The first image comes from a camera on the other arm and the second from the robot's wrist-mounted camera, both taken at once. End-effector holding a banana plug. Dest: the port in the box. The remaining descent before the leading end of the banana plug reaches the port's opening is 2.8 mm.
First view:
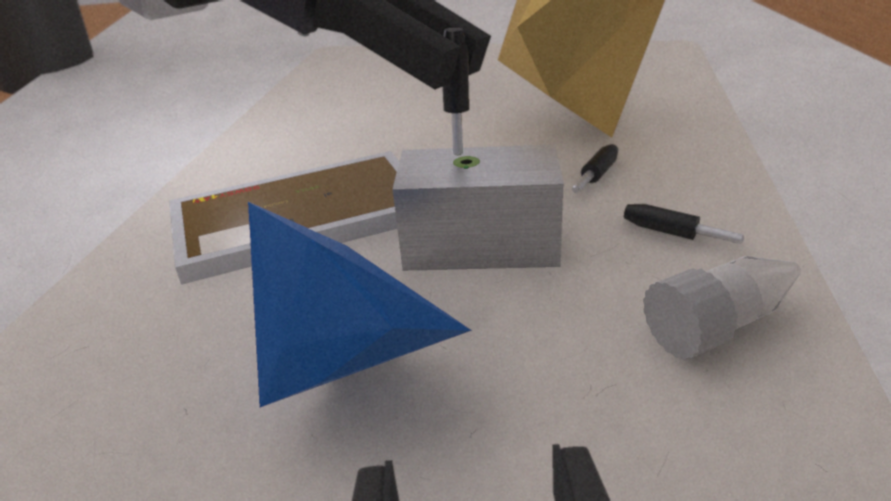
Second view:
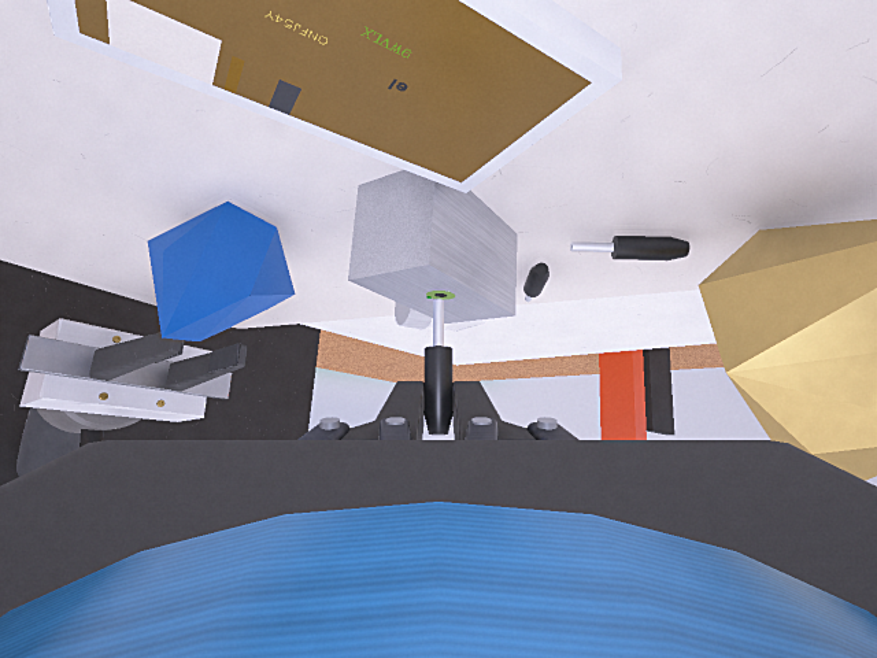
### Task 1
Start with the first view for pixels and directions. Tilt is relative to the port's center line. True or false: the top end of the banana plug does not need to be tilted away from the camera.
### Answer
True

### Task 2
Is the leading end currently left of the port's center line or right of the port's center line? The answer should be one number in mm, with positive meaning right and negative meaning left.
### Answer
-3

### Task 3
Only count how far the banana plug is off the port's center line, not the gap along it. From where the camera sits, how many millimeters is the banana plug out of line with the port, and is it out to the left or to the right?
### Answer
3 mm, to the left

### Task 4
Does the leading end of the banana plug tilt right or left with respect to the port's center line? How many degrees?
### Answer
left, 1°
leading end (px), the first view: [458, 154]
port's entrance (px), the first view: [466, 161]
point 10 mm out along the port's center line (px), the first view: [465, 138]
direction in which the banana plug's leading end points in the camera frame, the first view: [0.04, 0.87, 0.50]
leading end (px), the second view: [438, 299]
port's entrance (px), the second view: [440, 295]
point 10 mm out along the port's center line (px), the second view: [439, 321]
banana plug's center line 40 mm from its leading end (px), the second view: [438, 413]
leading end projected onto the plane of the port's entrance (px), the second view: [438, 292]
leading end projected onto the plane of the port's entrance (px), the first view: [458, 160]
